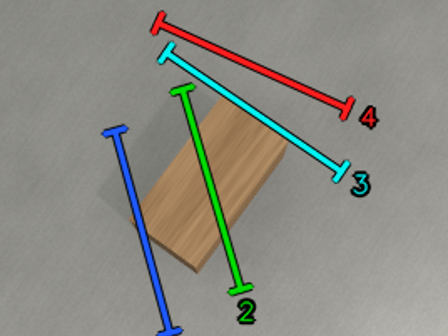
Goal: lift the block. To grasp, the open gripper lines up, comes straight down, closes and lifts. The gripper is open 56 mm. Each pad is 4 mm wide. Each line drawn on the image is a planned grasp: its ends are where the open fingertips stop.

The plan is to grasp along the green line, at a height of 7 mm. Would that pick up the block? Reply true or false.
true
